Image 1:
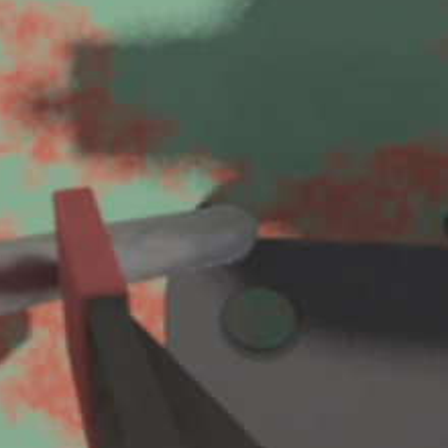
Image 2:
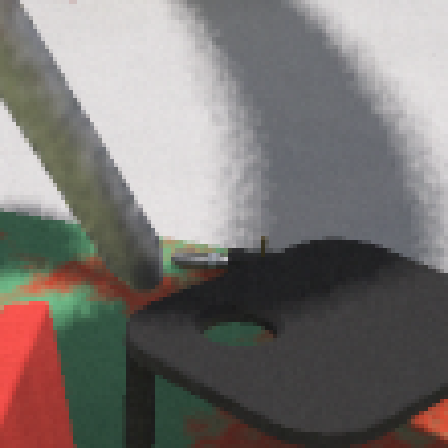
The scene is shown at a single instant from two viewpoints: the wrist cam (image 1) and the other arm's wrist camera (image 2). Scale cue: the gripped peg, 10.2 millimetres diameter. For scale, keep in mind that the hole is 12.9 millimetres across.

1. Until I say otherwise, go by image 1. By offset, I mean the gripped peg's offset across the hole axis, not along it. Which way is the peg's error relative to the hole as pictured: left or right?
Left

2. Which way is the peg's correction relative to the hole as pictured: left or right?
Right

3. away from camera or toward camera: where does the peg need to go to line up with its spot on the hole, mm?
away from camera, 18.6 mm

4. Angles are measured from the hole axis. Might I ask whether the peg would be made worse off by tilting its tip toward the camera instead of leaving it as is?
No

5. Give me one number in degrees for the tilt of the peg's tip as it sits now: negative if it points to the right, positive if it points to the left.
-28.4°

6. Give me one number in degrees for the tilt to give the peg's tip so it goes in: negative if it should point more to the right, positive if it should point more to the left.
+28.4°

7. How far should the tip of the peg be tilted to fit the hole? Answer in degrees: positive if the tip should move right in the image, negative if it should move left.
-28.4°
